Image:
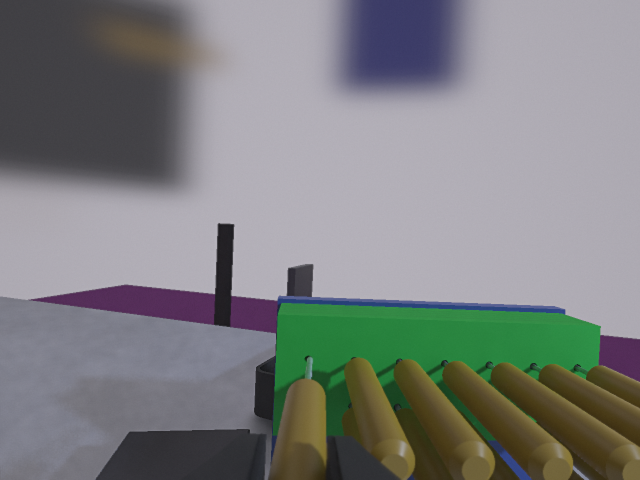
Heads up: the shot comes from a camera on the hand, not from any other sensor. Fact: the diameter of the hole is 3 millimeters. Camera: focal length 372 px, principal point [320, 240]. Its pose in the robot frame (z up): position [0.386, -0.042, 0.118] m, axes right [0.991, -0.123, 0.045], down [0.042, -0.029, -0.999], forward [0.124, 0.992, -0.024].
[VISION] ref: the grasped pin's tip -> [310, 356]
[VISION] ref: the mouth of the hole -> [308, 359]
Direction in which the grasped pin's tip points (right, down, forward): [0.01, -0.02, 1.00]
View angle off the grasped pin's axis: 19°
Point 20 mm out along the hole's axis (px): [308, 381]
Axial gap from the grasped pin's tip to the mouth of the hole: 12.7 mm
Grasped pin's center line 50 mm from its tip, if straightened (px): [312, 440]
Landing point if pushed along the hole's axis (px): [309, 345]
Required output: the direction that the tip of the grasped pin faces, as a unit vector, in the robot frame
[0.13, 0.99, 0.00]
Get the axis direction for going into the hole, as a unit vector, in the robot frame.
[0.09, 1.00, 0.00]
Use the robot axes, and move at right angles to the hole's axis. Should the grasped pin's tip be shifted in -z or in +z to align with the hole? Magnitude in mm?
-z, 5.4 mm
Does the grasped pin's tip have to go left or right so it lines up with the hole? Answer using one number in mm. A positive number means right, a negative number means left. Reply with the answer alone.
-0.6
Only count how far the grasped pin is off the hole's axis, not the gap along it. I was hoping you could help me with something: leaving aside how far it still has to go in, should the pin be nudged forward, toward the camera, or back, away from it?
back
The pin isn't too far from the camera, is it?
No, it isn't.
